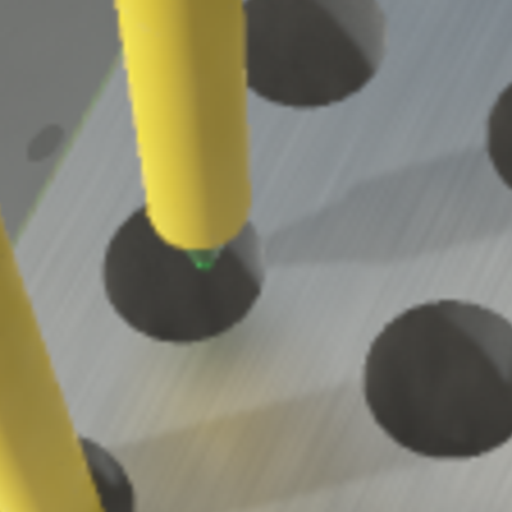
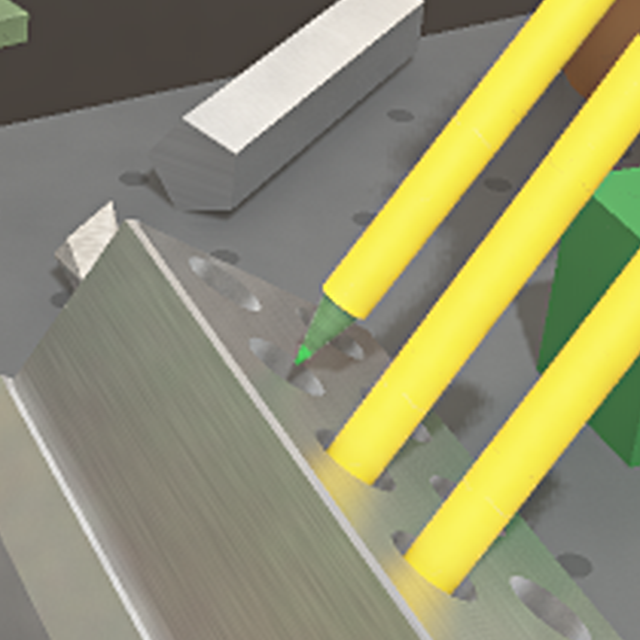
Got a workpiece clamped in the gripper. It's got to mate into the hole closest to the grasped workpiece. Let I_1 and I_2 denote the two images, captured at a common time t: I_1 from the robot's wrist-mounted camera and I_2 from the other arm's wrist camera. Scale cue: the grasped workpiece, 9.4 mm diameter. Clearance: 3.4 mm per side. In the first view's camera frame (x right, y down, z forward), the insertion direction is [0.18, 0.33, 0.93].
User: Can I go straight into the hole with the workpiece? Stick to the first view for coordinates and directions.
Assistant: Yes. It's lined up and straight, so push it straight in.
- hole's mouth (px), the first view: [183, 267]
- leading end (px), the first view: [205, 265]
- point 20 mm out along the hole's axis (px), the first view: [168, 171]
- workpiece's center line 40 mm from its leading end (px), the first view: [185, 56]
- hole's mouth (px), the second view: [286, 366]
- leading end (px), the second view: [296, 363]
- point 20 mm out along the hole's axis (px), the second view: [352, 276]
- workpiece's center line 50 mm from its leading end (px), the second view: [471, 138]
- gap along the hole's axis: 1 mm
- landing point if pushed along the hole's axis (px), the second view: [293, 367]
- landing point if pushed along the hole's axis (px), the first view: [206, 269]
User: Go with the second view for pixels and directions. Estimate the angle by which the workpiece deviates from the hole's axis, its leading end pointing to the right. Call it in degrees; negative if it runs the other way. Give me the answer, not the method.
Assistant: -2
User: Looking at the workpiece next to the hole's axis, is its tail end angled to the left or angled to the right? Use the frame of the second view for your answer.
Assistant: right
